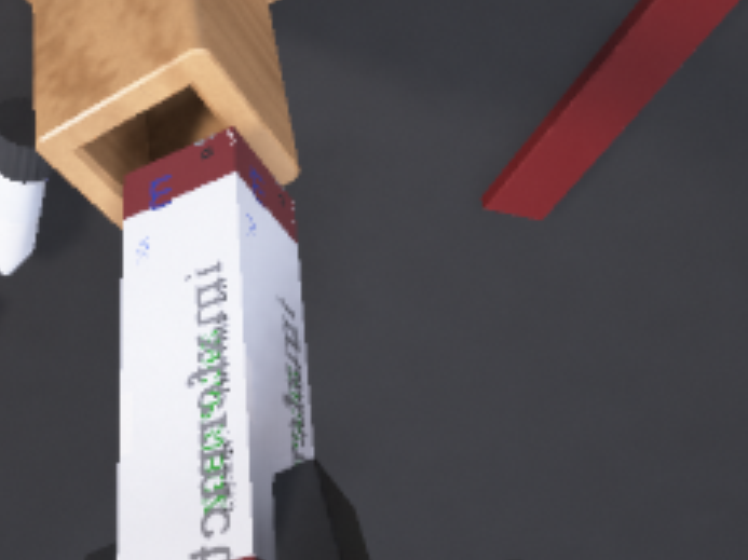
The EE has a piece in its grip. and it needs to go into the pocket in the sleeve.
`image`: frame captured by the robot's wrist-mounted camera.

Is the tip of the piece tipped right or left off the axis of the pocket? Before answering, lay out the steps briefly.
Tip at (210, 187)
50 mm back along its center line: (221, 536)
If it were straight, that would be at (254, 526)
The difference has a component of 33.5 px left
At about 9.05 px/mm, that's 33.5 / 9.05 = 3.7 mm
Its back end leans asin(3.7 / 50) = 4° that way, so its tip points right
=> Right
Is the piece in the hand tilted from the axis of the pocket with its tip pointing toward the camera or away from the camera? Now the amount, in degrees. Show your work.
Tip at (210, 187)
50 mm back along its center line: (221, 536)
If it were straight, that would be at (254, 526)
The difference has a component of 7.3 px away from the camera
At about 3.73 px/mm, that's 7.3 / 3.73 = 2.0 mm
Its back end leans asin(2.0 / 50) = 2° that way, so its tip points toward the camera
=> Toward, 2°
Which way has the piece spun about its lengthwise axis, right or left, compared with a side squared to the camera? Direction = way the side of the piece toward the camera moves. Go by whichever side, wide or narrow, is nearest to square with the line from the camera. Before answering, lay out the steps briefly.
Across its tip, its midline runs from (159, 209) to (265, 164)
Square to the camera, that would run from (148, 189) to (272, 185)
So it's rolled about 30° left
=> Left
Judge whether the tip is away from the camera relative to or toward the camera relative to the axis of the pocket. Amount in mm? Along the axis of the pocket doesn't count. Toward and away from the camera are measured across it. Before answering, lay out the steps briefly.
Tip at (210, 187), pocket at (172, 162)
Gap along the axis ≈ 7.7 mm
Pushed straight in, it lands at (205, 145)
Its miss has a component of 12.5 px toward the camera
Scale that way ≈ 5.42 px/mm
Offset = 12.5 / 5.42 = 2.3 mm
=> Toward, 2.3 mm
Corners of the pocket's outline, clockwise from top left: (81, 152), (191, 90), (258, 171), (155, 223)
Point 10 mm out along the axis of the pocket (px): (177, 216)
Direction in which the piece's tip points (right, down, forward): [-0.03, -0.90, 0.44]
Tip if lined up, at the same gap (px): (176, 203)
